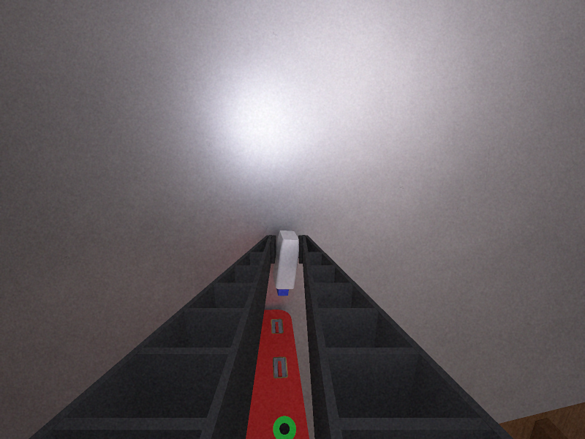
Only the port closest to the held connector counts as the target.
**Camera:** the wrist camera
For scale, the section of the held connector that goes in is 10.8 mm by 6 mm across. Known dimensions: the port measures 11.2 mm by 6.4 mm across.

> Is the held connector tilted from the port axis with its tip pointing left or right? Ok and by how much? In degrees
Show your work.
Tip at (281, 290)
30 mm back along its center line: (287, 244)
If it were straight, that would be at (284, 245)
The difference has a component of 3.4 px right
At about 1.79 px/mm, that's 3.4 / 1.79 = 1.9 mm
Its rear end leans asin(1.9 / 30) = 4° that way, so its tip points left
Answer: 4° left
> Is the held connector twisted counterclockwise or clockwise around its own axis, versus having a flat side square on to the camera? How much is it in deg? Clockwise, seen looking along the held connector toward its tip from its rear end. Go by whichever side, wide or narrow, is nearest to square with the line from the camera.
13° counterclockwise
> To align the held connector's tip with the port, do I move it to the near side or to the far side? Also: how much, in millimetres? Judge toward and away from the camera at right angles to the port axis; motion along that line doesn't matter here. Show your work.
Tip at (281, 290), port at (277, 326)
Gap along the axis ≈ 28.7 mm
Pushed straight in, it lands at (279, 328)
Its miss has a component of 1.9 px to the near side
Scale that way ≈ 1.2 px/mm
Offset = 1.9 / 1.2 = 1.6 mm
Answer: 1.6 mm to the far side
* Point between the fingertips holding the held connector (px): (287, 244)
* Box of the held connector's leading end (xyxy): [275, 285, 288, 296]
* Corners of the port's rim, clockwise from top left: (271, 319), (281, 319), (282, 332), (272, 333)
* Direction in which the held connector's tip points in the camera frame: [-0.13, 0.95, 0.28]
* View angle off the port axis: 46°
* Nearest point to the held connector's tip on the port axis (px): (279, 288)
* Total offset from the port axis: 2.2 mm
